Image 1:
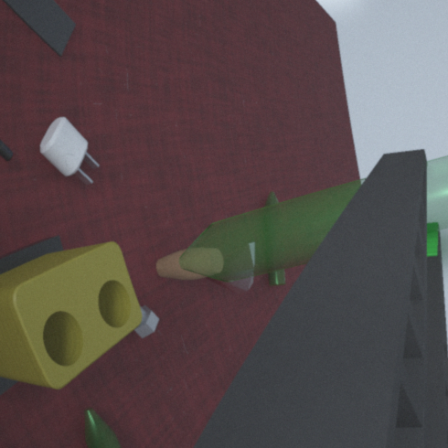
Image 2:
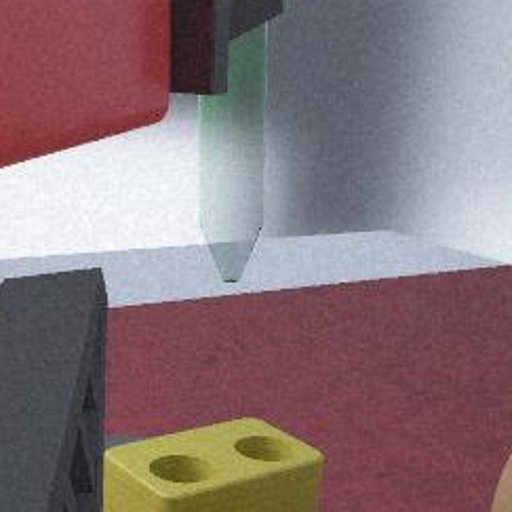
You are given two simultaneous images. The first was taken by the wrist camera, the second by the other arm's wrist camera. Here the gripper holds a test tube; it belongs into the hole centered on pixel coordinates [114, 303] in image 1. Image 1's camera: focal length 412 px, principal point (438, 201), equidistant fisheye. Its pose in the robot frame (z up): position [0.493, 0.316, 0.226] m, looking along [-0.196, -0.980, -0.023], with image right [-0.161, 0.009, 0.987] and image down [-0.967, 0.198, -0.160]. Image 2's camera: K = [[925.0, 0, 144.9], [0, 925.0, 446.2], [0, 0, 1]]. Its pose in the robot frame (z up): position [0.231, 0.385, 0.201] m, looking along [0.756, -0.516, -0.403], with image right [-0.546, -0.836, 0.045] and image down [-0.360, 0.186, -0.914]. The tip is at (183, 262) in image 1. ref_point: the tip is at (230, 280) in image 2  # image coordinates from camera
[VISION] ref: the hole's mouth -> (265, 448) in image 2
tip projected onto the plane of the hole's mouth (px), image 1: (91, 274)
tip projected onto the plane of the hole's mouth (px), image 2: (218, 435)
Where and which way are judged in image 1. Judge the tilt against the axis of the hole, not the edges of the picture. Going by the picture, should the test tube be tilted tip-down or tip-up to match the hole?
tip-up
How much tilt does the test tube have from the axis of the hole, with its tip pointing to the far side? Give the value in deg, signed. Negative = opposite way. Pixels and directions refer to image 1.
3
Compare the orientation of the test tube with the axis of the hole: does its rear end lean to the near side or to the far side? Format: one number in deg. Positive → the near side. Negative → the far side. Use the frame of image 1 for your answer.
3
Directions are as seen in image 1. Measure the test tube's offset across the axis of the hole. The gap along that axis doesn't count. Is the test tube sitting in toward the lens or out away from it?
in
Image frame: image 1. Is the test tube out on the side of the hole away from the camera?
No
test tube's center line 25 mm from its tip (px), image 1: (238, 247)
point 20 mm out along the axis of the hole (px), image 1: (144, 301)
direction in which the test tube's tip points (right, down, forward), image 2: [0.02, 0.94, 0.33]
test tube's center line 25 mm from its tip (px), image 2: (231, 201)
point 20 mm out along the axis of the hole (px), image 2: (271, 392)
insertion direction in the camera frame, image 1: [-0.99, 0.16, 0.02]
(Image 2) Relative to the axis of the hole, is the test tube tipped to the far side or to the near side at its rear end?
far side
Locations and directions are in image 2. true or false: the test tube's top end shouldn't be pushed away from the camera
true
